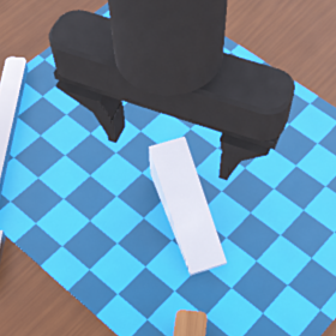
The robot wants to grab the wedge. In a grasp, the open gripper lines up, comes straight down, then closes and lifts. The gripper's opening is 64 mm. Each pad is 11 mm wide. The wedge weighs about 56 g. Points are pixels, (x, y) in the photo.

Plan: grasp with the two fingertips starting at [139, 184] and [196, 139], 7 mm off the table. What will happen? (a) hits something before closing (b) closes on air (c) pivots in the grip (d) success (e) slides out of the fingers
e
